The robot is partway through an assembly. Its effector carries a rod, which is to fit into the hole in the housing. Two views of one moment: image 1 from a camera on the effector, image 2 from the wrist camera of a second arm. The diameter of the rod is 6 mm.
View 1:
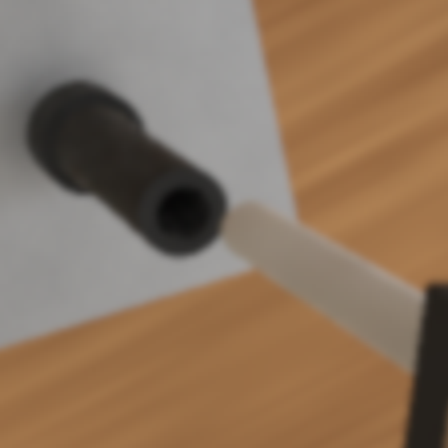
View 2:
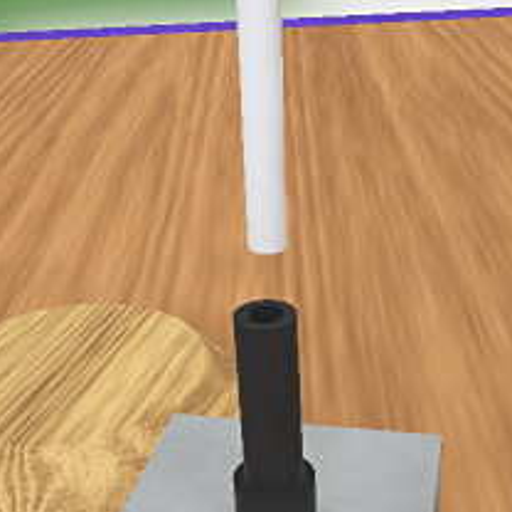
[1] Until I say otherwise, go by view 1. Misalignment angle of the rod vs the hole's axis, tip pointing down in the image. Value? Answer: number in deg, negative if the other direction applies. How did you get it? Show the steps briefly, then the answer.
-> Tip at (249, 228)
30 mm back along its center line: (412, 329)
If it were straight, that would be at (405, 339)
The difference has a component of 9.5 px up in the image
At about 11.64 px/mm, that's 9.5 / 11.64 = 0.8 mm
Its rear end leans asin(0.8 / 30) = 2° that way, so its tip points down in the image
So: 2
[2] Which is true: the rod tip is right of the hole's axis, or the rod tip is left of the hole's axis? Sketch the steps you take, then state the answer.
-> Tip at (249, 228), hole at (183, 213)
Gap along the axis ≈ 13.0 mm
Pushed straight in, it lands at (200, 193)
Its miss has a component of 15.2 px right
Scale that way ≈ 8.77 px/mm
Offset = 15.2 / 8.77 = 1.7 mm
So: Right
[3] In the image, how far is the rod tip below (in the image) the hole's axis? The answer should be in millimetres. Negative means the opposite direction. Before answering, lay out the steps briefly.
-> Tip at (249, 228), hole at (183, 213)
Gap along the axis ≈ 13.0 mm
Pushed straight in, it lands at (200, 193)
Its miss has a component of 19.2 px up in the image
Scale that way ≈ 8.71 px/mm
Offset = 19.2 / 8.71 = 2.2 mm
So: -2.2
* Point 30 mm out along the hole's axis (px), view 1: (308, 309)
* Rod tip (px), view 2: (267, 245)
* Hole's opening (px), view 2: (264, 314)
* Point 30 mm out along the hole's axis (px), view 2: (254, 131)
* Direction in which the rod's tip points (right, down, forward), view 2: [0.04, 0.88, 0.48]
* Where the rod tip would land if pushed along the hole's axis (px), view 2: (271, 321)
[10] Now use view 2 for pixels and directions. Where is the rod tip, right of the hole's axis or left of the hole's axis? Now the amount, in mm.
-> 1.0 mm right
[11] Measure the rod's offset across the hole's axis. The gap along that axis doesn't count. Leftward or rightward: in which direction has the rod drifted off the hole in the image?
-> Rightward
